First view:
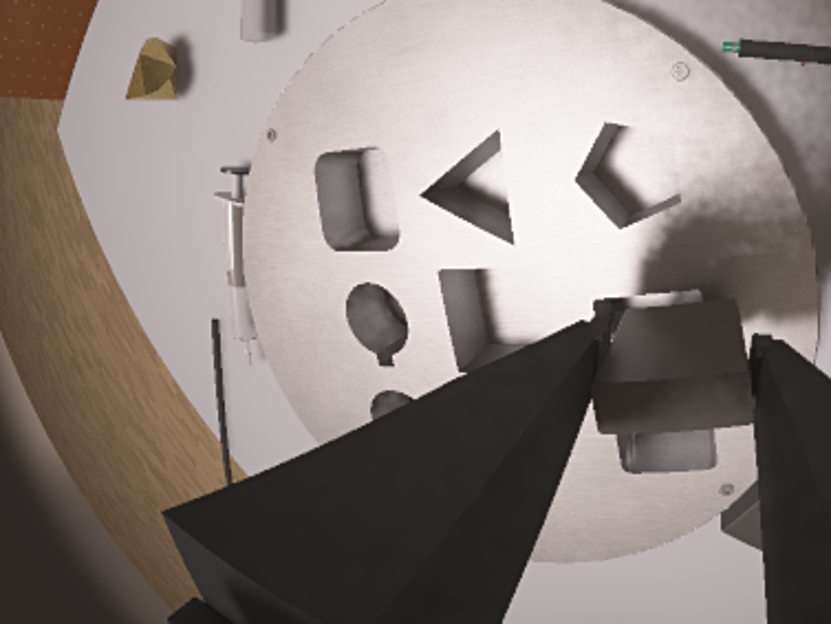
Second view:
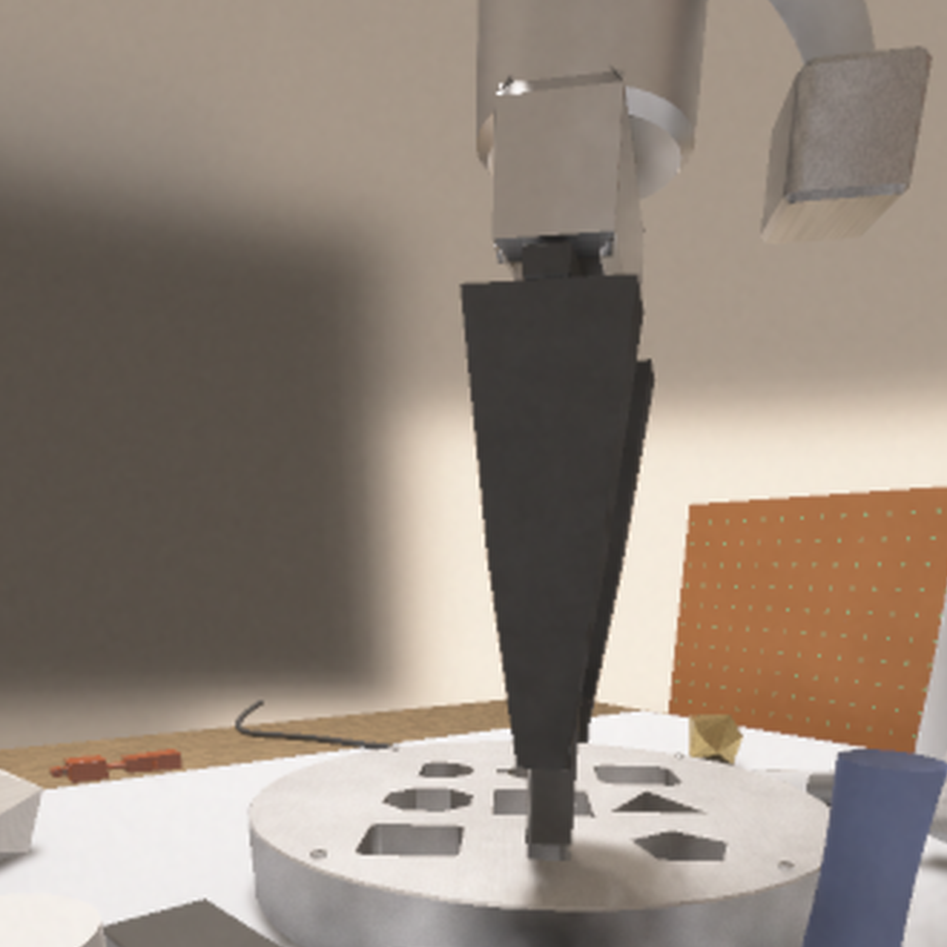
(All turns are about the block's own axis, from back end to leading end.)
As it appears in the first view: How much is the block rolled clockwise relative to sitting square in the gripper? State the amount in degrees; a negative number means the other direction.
-12

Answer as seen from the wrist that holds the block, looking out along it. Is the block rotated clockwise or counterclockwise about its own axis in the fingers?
Counterclockwise

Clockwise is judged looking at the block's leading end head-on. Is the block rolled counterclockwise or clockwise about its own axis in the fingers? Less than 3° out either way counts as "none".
Clockwise
